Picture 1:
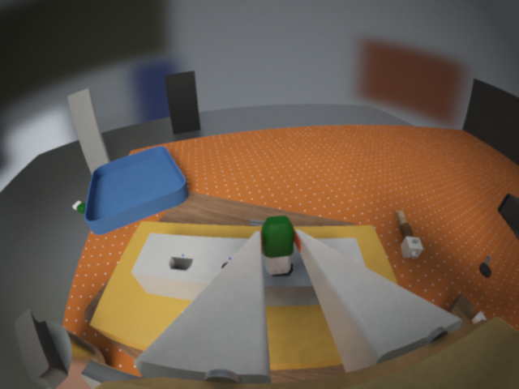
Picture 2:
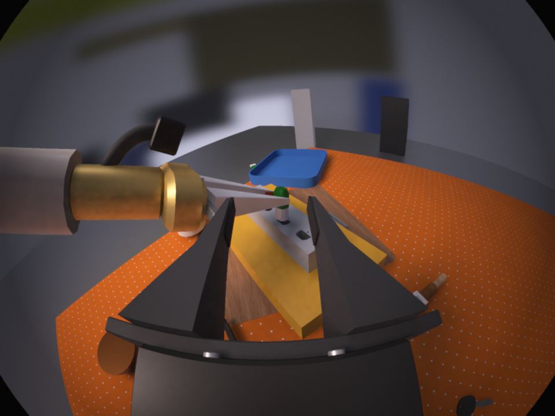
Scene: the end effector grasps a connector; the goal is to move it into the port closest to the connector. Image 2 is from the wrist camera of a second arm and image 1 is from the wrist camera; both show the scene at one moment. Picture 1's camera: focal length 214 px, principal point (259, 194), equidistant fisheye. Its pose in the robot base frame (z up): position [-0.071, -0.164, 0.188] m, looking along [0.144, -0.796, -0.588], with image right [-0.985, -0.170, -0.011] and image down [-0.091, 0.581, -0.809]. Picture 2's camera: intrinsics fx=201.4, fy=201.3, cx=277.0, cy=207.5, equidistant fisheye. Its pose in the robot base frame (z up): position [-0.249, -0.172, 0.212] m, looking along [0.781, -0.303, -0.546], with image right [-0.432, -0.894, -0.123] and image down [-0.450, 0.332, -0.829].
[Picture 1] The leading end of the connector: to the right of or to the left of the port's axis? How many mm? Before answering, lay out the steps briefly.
Bottom at (278, 269), port at (281, 269)
Gap along the axis ≈ 3.3 mm
Pushed straight in, it lands at (278, 271)
Its miss has a component of 2.9 px to the left
Scale that way ≈ 1.49 px/mm
Offset = 2.9 / 1.49 = 1.9 mm
Answer: 1.9 mm left

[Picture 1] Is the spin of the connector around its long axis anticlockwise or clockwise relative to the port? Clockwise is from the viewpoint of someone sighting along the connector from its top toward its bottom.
Anticlockwise

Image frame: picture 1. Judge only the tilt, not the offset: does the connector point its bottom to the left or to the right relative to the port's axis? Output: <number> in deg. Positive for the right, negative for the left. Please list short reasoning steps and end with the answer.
Bottom at (278, 269)
30 mm back along its center line: (277, 232)
If it were straight, that would be at (281, 238)
The difference has a component of 4.0 px to the left
At about 1.77 px/mm, that's 4.0 / 1.77 = 2.3 mm
Its top leans asin(2.3 / 30) = 4° that way, so its bottom points to the right
Answer: 4

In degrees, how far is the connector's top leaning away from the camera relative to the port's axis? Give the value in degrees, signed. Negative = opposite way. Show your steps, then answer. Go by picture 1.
If it were straight, the connector would be seen about 34° from end-on
It's seen about 44° from end-on
Its top leans 44 - 34 = 10° further from the camera, so its bottom points nearer to the camera
Answer: 10

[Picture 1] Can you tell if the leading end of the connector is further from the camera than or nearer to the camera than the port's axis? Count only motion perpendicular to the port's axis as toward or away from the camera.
Nearer

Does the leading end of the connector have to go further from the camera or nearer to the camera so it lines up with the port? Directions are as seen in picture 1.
Further
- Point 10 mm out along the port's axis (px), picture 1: (282, 260)
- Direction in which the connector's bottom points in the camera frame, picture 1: [0.06, 0.90, 0.43]
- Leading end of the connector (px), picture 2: (281, 218)
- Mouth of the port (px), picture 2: (283, 220)
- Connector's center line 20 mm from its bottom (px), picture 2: (281, 203)
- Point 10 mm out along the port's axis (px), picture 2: (282, 214)
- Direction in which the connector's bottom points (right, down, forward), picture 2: [0.00, 0.91, 0.42]
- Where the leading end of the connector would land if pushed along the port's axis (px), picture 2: (281, 220)

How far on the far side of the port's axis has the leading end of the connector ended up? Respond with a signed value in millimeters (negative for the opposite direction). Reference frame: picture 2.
0.9

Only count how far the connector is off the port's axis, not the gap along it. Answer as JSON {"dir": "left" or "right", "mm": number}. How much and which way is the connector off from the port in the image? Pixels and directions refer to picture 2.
{"dir": "left", "mm": 2.9}
